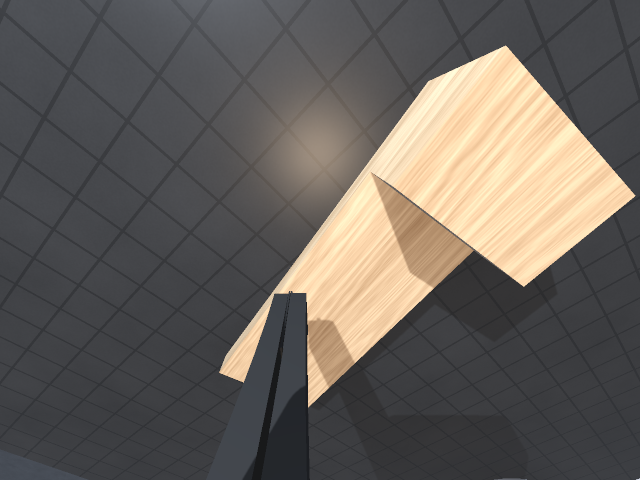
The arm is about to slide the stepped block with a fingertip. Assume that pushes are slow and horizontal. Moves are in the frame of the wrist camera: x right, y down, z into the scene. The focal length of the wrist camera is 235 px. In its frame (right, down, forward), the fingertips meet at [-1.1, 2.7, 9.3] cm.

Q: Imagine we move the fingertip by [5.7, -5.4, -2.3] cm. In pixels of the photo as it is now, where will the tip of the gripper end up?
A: [473, 148]

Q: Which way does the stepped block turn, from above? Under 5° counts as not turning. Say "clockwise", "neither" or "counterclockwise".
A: clockwise

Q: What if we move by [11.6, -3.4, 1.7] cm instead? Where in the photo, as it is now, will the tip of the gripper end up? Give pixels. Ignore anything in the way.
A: [543, 224]

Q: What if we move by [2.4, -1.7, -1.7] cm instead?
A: [360, 271]
